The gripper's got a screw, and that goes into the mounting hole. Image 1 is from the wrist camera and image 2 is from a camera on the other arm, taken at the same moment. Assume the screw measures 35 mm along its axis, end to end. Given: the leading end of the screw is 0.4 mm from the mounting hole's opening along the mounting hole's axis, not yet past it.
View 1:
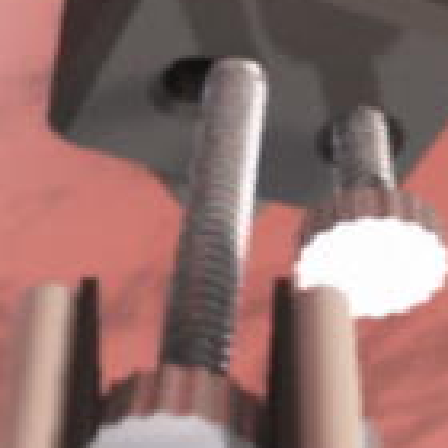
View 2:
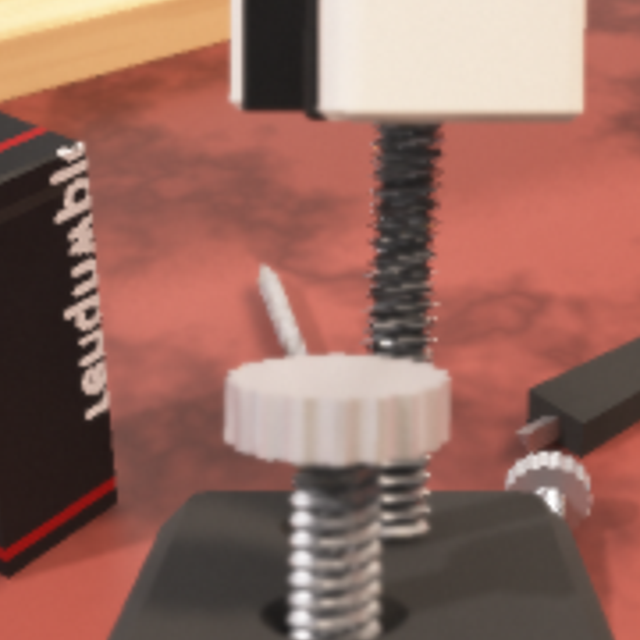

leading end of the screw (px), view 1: (236, 79)
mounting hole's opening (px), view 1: (195, 90)
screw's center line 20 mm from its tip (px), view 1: (207, 274)
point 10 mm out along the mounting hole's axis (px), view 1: (192, 187)
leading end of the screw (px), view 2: (389, 530)
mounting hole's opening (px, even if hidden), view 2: (342, 526)
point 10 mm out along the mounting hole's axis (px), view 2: (344, 370)
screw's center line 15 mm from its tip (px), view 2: (401, 289)
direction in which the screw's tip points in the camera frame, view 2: [-0.04, 0.99, -0.10]
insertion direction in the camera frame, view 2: [-0.02, 1.00, 0.03]
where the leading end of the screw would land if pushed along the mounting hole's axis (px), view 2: (389, 538)
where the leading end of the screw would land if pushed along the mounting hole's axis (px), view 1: (236, 75)
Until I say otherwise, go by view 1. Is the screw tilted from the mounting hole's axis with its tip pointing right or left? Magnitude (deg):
6 degrees right
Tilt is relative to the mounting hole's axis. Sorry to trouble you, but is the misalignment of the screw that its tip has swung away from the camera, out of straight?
Yes
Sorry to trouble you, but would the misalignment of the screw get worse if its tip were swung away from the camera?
Yes
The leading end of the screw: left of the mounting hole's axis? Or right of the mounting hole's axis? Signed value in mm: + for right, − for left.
+3.5
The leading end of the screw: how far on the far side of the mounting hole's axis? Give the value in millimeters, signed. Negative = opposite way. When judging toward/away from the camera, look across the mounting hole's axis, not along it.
-1.8
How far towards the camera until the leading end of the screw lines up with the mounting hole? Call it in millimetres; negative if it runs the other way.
-1.8
